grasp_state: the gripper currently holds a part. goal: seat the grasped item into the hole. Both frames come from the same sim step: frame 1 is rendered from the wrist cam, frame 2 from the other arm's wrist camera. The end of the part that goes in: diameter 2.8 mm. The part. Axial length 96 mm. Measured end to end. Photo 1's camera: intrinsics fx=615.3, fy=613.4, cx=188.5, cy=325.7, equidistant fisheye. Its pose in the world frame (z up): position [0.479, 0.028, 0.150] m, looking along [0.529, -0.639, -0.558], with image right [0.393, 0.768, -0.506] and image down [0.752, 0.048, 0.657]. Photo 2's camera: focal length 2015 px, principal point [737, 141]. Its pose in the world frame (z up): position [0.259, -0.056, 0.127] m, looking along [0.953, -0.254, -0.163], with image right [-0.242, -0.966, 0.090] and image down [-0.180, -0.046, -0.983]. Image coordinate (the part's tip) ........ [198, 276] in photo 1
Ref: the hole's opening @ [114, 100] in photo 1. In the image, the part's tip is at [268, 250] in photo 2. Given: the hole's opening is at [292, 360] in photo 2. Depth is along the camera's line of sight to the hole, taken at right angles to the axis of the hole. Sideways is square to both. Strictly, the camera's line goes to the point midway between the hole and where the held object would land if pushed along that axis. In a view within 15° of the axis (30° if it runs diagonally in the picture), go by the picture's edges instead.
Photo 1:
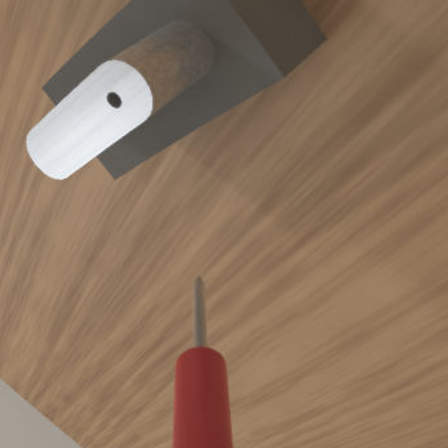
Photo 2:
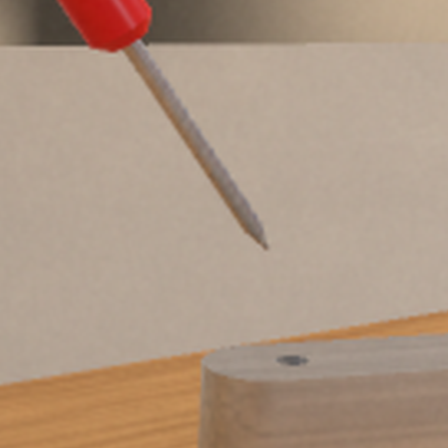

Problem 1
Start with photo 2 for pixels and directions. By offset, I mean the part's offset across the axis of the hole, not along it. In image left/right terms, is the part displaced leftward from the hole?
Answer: Yes
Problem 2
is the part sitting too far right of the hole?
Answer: no
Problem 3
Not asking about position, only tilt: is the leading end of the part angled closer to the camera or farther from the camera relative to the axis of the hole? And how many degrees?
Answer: 5 degrees farther
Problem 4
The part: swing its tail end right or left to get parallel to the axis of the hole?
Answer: right
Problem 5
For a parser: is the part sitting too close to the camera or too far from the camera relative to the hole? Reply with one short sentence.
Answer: It is too far from the camera.
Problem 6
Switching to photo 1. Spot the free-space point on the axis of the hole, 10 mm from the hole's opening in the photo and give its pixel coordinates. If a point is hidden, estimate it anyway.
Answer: [85, 120]
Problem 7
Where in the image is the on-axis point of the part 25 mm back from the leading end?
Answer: [200, 331]
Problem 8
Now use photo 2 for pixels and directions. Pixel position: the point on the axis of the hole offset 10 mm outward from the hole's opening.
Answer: [296, 281]
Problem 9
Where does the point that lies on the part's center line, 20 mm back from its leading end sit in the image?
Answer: [191, 135]
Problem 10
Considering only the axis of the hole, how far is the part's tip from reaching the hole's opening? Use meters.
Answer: 0.0028 m
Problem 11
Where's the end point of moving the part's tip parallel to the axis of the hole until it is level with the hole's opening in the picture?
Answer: [267, 268]
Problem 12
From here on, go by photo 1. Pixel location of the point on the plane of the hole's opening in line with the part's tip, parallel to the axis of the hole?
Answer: [204, 269]
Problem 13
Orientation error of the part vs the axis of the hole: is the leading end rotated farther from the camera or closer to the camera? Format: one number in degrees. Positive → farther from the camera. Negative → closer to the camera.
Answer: 33
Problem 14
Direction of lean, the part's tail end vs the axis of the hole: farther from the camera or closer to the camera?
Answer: closer
